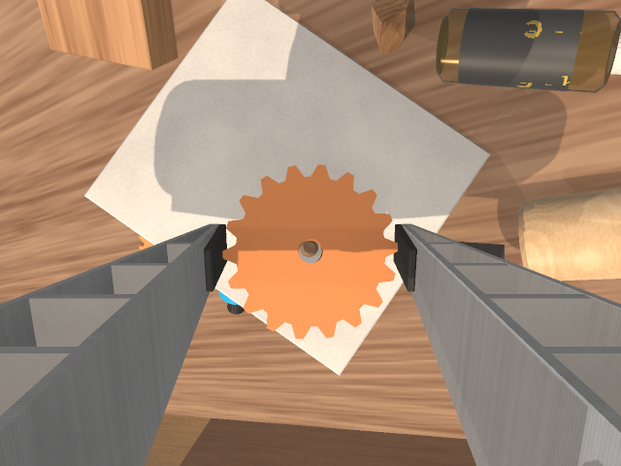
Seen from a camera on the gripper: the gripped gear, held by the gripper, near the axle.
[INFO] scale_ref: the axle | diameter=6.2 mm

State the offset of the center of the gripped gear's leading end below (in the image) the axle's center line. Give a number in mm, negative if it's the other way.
+1.6
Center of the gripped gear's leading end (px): (310, 251)
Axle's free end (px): (309, 247)
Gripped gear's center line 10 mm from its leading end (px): (310, 251)
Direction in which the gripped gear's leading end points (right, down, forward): [-0.02, 0.06, 1.00]
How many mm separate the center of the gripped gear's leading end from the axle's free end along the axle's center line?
Hard to tell when looking along the axis: probably 6 to 24 mm. A look from the side would help.
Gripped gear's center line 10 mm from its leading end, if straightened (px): (310, 251)
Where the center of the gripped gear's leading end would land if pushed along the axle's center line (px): (309, 252)
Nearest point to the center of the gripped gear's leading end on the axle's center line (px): (309, 247)
